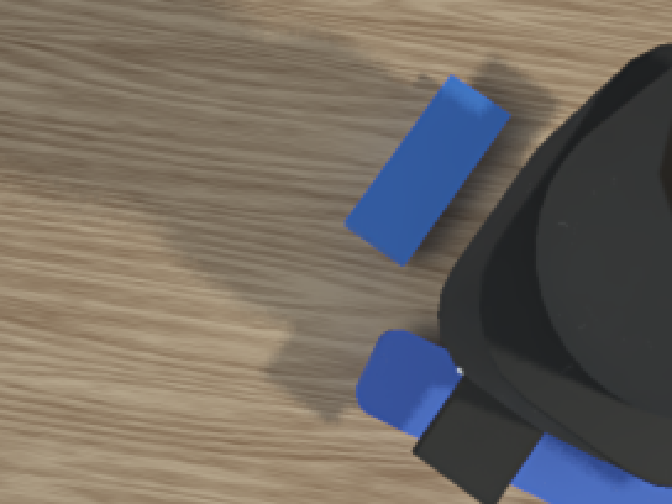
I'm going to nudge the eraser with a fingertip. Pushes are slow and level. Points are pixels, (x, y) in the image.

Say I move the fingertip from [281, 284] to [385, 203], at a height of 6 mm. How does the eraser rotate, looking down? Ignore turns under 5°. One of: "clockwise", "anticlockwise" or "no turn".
no turn
